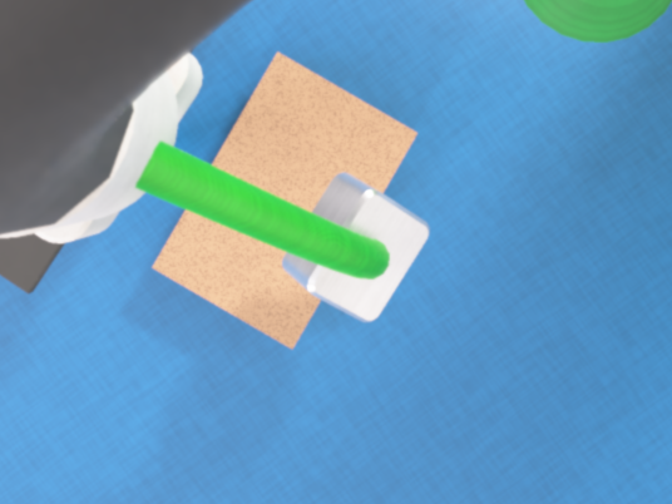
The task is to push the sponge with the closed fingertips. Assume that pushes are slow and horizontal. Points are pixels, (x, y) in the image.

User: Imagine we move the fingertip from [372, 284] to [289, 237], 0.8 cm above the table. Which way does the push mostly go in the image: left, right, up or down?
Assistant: left

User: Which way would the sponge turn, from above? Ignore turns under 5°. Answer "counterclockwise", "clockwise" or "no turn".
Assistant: clockwise
